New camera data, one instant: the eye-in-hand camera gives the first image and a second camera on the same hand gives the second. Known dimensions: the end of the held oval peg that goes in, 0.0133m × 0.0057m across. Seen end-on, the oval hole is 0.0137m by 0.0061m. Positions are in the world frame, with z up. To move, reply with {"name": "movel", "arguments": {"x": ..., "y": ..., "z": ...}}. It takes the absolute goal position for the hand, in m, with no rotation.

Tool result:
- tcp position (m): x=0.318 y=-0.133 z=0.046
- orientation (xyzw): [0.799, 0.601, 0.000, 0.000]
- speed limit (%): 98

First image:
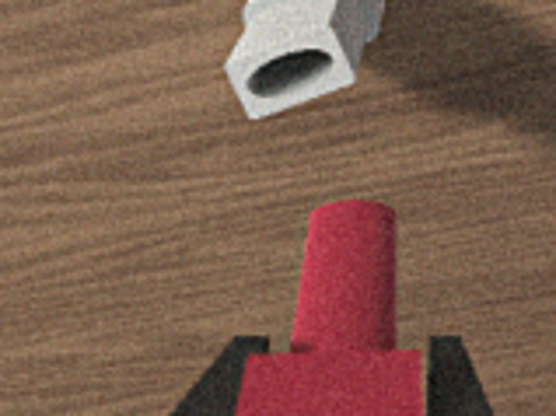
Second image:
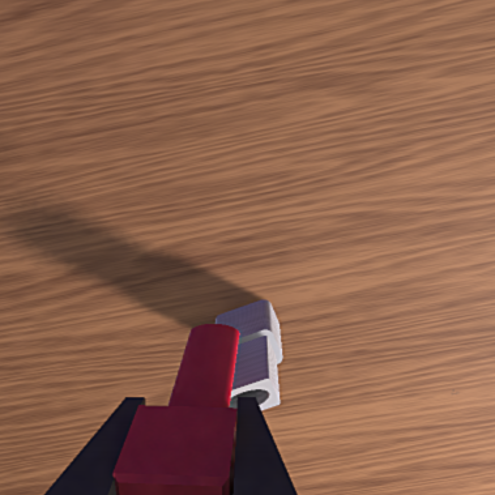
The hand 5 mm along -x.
{"name": "movel", "arguments": {"x": 0.313, "y": -0.133, "z": 0.046}}
